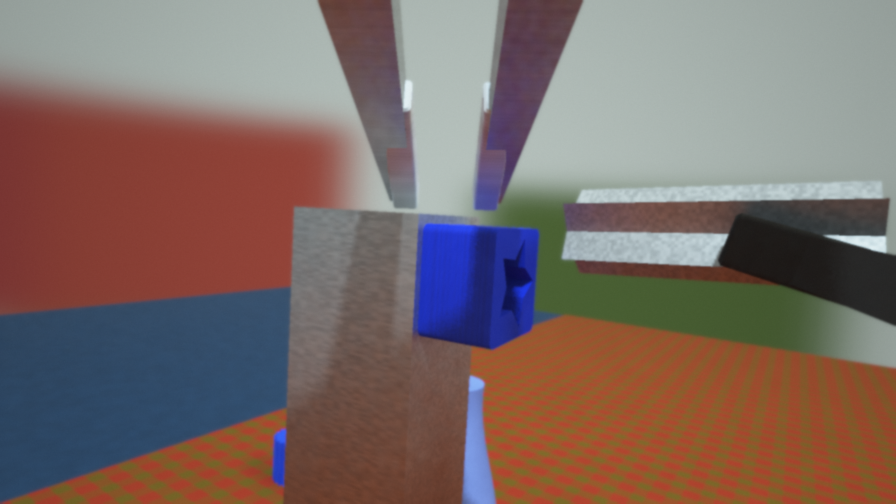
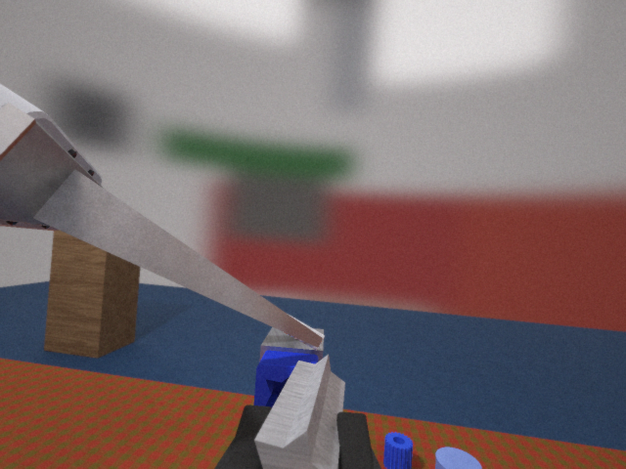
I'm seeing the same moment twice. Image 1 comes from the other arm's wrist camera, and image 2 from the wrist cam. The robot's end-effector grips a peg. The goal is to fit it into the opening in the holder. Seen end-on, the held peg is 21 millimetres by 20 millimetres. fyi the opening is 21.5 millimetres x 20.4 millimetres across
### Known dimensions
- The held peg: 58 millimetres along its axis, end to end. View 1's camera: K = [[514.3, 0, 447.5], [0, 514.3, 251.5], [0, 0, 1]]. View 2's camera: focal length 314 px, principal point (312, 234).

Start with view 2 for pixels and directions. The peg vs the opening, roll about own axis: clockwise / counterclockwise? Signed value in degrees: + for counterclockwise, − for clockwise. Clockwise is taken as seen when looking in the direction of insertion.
0

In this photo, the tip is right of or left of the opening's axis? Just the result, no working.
Right

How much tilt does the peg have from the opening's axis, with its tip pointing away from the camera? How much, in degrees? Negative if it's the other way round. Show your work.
If it were straight, the peg would be seen about 24° from end-on
It's seen about 22° from end-on
Its tail end leans 24 - 22 = 2° toward the camera, so its tip points away from the camera
Answer: 2

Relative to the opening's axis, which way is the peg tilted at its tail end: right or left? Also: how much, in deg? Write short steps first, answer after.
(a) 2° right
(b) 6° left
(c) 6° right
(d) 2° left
Tip at (318, 378)
50 mm back along its center line: (295, 453)
If it were straight, that would be at (313, 465)
The difference has a component of 19.2 px left
At about 3.91 px/mm, that's 19.2 / 3.91 = 4.9 mm
Its tail end leans asin(4.9 / 50) = 6° that way, so its tip points right
Answer: b

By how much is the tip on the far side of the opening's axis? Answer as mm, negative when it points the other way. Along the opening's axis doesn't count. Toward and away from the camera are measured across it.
-14.5
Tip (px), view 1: (575, 231)
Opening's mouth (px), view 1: (516, 284)
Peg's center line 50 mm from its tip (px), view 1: (825, 235)
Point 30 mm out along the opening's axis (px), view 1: (653, 301)
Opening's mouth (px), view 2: (284, 396)
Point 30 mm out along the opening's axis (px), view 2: (273, 438)
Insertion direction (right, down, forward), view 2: [0.05, 0.02, 1.00]
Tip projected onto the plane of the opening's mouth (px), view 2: (319, 369)
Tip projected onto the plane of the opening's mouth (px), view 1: (540, 229)
